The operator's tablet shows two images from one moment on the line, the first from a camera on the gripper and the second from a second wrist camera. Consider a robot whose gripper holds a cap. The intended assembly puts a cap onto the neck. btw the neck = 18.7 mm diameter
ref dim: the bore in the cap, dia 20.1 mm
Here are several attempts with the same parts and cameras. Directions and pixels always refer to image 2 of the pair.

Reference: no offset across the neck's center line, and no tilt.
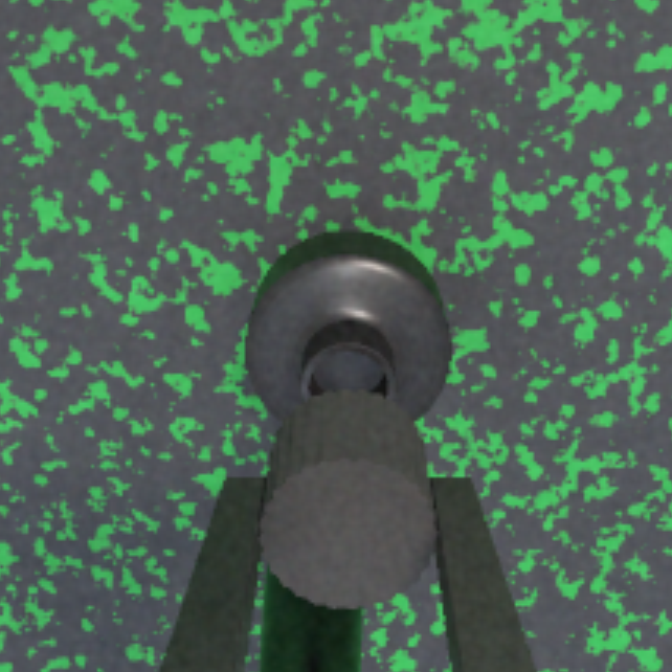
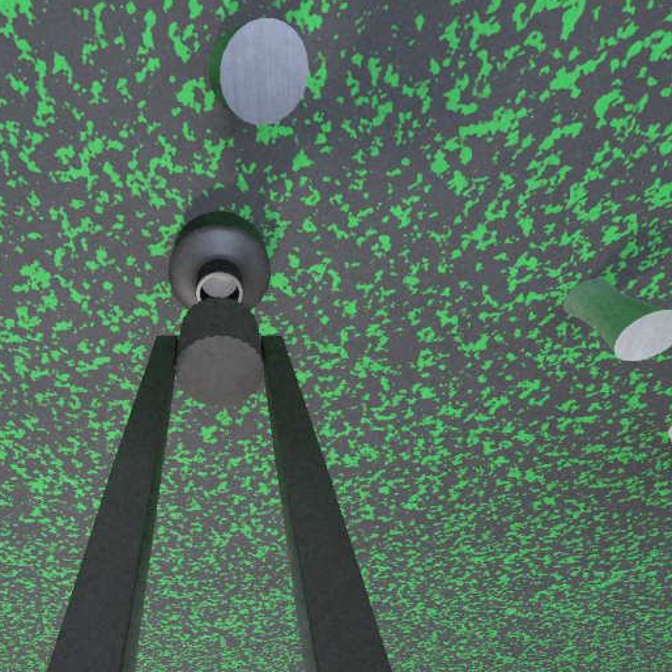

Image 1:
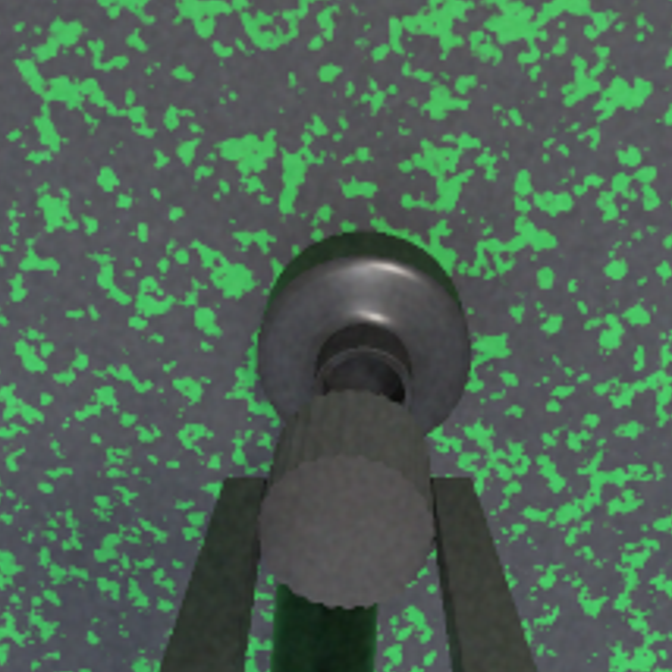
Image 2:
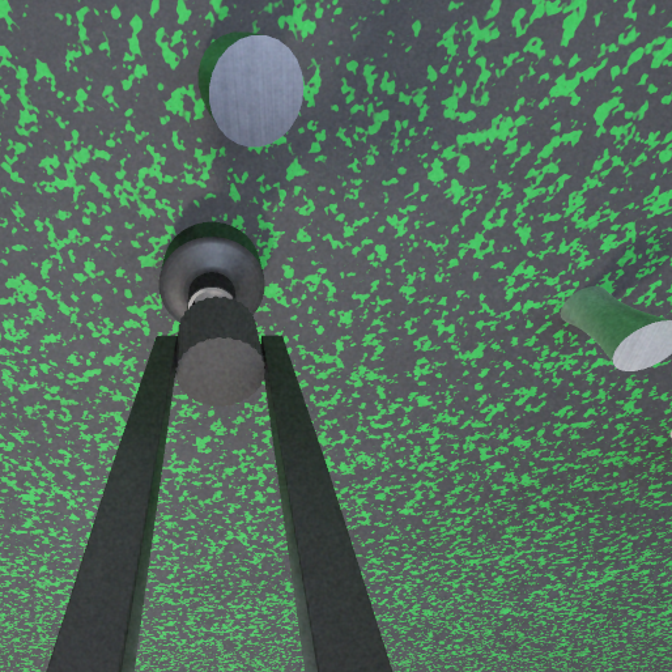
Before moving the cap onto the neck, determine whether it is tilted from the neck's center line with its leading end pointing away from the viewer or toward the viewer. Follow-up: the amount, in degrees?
toward, 1 degree
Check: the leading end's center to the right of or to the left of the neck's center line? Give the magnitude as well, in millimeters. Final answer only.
right, 2 mm

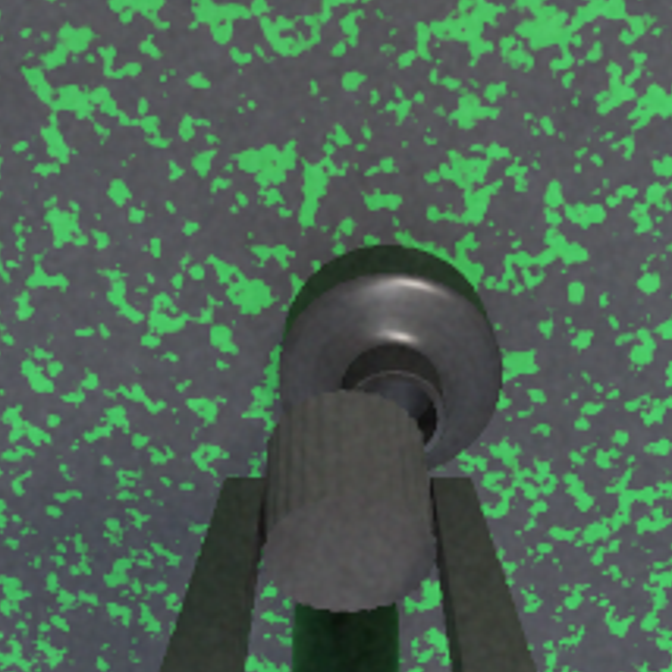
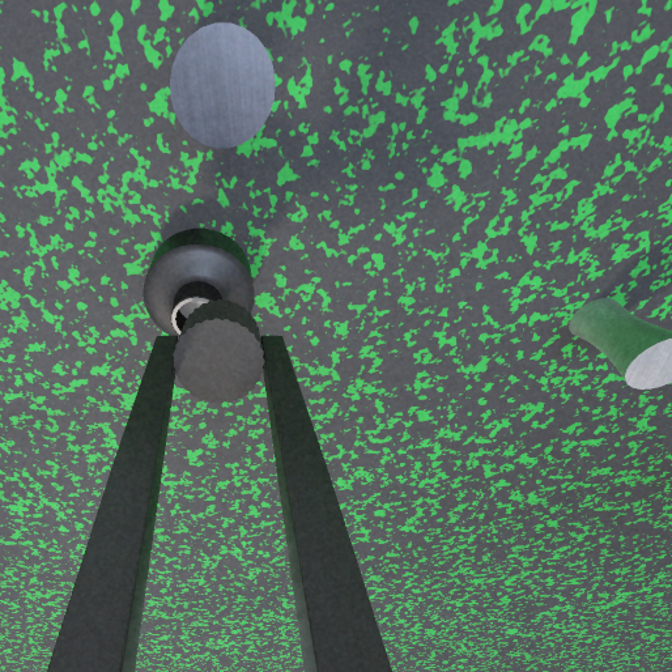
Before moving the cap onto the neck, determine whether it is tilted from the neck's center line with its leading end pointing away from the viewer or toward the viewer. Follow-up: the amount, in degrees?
away, 15 degrees
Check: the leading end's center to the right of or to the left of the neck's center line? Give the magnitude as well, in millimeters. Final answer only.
right, 8 mm

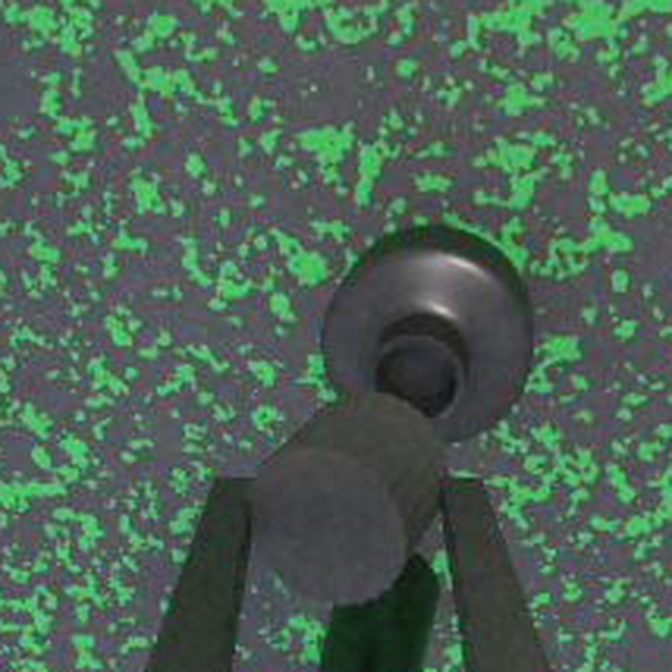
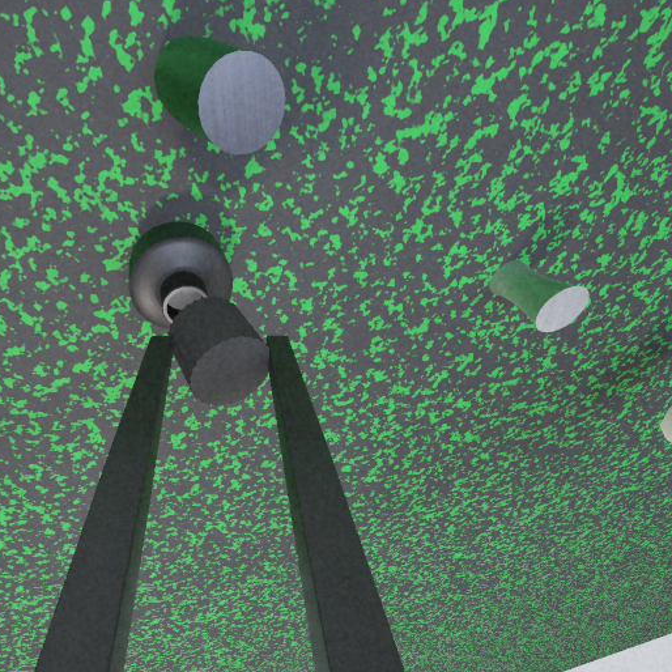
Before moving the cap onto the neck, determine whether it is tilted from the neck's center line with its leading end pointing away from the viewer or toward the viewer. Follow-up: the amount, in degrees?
toward, 4 degrees
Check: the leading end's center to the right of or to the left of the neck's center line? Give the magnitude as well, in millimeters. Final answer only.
right, 5 mm
